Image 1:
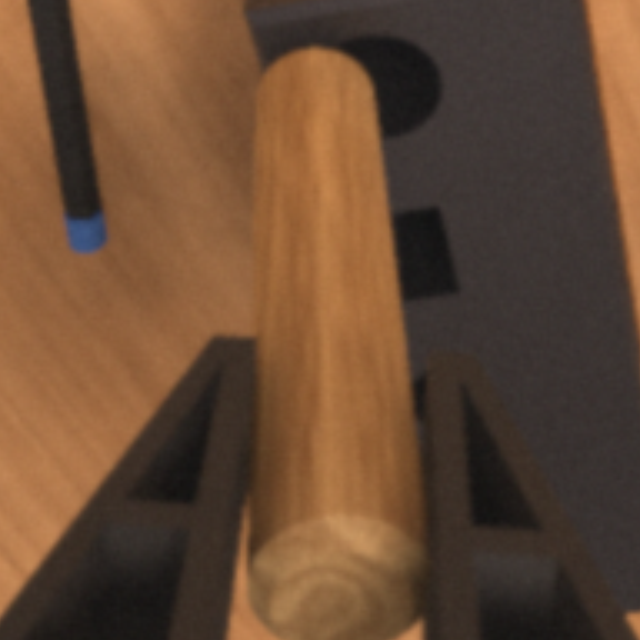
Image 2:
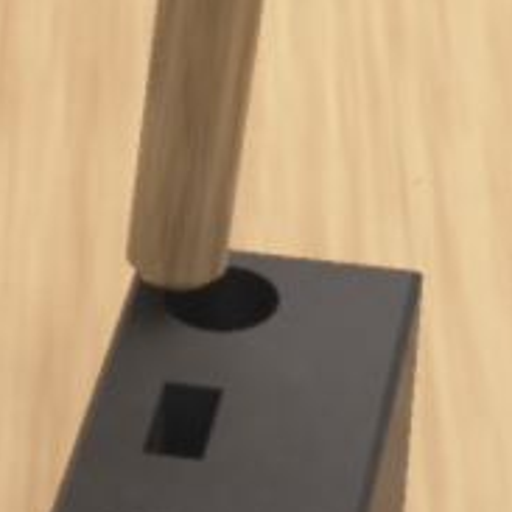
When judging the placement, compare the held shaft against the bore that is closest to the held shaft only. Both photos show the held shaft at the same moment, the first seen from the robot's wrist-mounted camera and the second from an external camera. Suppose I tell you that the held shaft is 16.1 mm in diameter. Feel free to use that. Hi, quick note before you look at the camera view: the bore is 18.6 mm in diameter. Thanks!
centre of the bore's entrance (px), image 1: (376, 88)
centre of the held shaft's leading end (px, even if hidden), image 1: (314, 93)
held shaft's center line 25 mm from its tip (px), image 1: (320, 196)
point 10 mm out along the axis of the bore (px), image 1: (377, 134)
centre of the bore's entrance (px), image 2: (221, 298)
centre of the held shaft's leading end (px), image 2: (174, 270)
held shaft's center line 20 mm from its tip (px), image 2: (189, 157)
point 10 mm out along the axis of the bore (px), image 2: (222, 245)
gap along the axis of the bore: 2.4 mm
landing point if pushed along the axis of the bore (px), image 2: (174, 282)
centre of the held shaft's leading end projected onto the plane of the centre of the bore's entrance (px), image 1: (315, 82)
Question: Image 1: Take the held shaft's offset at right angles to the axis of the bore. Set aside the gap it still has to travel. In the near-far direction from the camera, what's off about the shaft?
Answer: It's too near the camera.
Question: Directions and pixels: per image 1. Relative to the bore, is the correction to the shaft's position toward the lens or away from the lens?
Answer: Away from the lens
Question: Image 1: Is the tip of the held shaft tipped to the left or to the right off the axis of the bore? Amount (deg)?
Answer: 2.9 degrees left
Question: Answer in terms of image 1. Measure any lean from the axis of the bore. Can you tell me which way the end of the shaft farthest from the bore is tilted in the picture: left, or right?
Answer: Right
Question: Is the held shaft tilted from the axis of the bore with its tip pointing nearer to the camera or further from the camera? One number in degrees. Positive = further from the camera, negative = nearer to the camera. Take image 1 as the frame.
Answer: 7.9
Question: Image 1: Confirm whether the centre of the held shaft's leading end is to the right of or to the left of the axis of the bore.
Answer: left
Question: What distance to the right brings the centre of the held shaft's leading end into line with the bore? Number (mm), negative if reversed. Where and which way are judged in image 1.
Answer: 8.6
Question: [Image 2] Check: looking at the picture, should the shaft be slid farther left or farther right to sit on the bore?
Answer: Farther right
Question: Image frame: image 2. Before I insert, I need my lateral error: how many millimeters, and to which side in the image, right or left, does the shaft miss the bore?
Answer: 7.6 mm, left
